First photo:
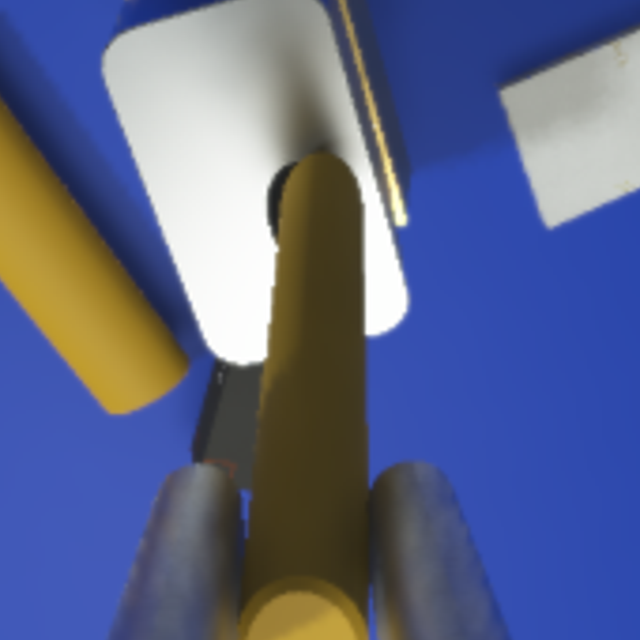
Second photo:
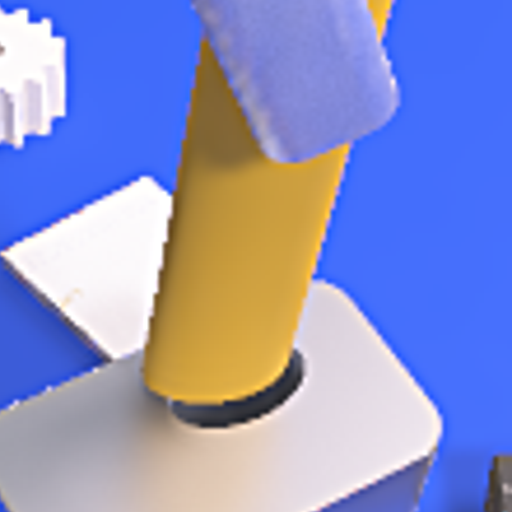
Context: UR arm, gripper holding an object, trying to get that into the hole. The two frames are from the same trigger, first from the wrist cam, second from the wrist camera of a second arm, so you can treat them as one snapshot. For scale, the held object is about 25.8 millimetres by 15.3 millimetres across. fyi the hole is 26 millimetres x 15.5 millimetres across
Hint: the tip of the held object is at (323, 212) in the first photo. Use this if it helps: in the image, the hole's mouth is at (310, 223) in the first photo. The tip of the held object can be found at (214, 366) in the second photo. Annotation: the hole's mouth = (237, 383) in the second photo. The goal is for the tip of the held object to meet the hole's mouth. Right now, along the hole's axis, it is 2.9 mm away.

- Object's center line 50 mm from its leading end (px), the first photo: (315, 379)
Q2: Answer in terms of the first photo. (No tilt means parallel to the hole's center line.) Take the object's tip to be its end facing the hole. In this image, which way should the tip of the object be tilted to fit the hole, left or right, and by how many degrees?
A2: Left, 3 degrees
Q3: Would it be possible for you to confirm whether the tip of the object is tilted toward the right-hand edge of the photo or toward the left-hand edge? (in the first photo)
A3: It is tilted toward the right-hand edge.
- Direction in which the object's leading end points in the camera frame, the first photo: [0.03, -0.60, 0.80]
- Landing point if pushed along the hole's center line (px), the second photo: (212, 376)
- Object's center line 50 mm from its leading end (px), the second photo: (256, 186)
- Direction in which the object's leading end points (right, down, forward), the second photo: [-0.14, 0.61, 0.78]
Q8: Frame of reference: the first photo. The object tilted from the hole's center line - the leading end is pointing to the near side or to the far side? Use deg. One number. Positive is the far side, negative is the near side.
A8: -1
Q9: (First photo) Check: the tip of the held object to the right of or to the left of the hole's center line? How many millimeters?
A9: Right, 2.4 mm
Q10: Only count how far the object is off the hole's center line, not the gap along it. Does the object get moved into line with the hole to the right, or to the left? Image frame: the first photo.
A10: left
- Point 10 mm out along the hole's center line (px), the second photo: (244, 348)
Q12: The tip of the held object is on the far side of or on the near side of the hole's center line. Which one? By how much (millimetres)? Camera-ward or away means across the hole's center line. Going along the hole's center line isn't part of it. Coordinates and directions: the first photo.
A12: Near side, 3.7 mm
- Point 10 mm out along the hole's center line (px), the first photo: (310, 250)
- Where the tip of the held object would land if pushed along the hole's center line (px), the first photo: (322, 205)
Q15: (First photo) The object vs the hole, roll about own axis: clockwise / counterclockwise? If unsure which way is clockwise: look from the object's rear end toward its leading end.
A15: Clockwise
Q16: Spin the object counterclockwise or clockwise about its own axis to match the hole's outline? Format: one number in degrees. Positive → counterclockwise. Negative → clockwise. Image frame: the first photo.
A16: 15
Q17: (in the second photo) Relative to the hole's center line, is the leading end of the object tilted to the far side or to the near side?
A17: Far side
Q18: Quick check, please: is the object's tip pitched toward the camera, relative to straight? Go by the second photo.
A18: No
